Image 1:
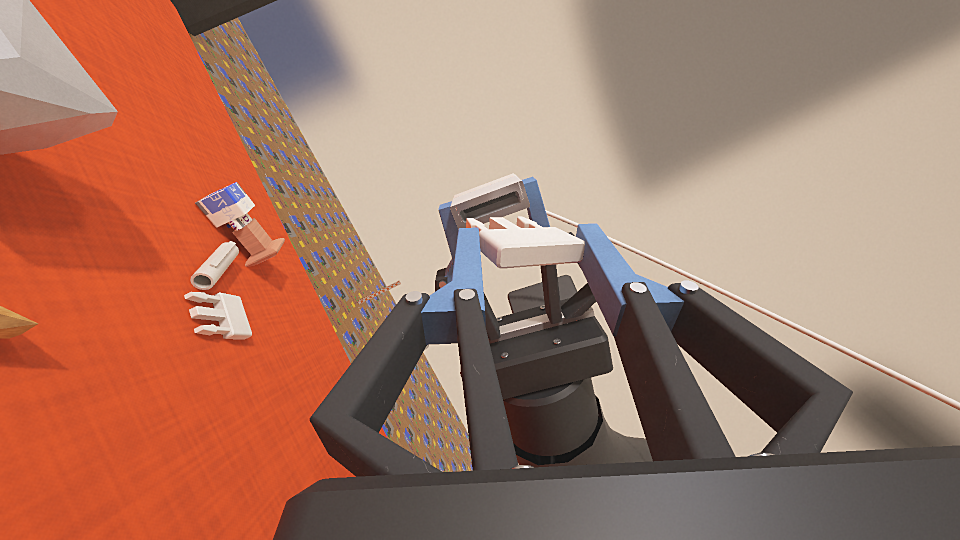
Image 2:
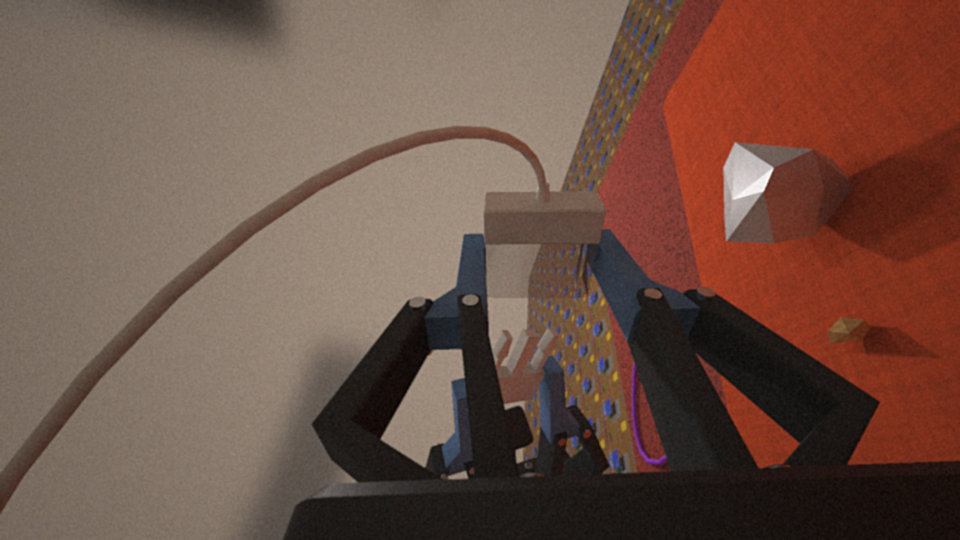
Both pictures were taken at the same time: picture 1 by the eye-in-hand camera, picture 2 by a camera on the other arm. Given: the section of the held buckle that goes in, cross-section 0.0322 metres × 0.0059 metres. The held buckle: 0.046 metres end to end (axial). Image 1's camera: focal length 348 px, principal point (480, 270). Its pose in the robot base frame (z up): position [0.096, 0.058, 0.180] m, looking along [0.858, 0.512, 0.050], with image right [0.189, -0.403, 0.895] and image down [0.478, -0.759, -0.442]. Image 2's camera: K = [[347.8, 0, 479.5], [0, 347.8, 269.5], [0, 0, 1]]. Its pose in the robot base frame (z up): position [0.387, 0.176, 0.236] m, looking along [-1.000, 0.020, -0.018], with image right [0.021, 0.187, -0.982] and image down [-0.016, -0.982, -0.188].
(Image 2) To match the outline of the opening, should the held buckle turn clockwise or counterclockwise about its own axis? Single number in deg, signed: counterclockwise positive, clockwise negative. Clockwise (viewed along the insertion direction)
23
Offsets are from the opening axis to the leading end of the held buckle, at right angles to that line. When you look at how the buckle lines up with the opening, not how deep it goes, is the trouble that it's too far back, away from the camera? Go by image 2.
No
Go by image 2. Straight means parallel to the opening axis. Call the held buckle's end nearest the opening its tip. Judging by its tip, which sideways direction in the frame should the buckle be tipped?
Left
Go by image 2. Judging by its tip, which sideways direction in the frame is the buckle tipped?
Right
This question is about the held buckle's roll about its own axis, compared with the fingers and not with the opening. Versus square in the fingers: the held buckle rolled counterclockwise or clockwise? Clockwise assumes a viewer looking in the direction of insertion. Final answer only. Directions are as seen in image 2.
Clockwise
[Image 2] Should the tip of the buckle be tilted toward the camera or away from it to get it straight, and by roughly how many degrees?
Toward the camera, 11°
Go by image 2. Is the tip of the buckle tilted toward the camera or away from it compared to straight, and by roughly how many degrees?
Away from the camera, 11°
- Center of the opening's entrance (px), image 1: (490, 207)
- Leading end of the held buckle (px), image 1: (495, 223)
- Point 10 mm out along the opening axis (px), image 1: (491, 210)
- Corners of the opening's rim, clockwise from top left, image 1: (459, 211), (517, 190), (521, 202), (463, 223)
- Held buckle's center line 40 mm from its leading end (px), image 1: (536, 249)
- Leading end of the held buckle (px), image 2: (531, 333)
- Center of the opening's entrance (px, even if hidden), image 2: (534, 285)
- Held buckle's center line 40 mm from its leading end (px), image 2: (504, 390)
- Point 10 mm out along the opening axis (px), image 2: (533, 303)
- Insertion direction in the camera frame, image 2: [-0.03, -0.79, -0.61]
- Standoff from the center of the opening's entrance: 26 mm
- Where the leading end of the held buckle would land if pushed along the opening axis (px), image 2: (535, 290)
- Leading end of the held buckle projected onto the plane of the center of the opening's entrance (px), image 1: (492, 212)
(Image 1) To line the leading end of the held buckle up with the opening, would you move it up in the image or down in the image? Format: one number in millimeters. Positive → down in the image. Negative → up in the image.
-3
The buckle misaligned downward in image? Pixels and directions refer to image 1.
Yes
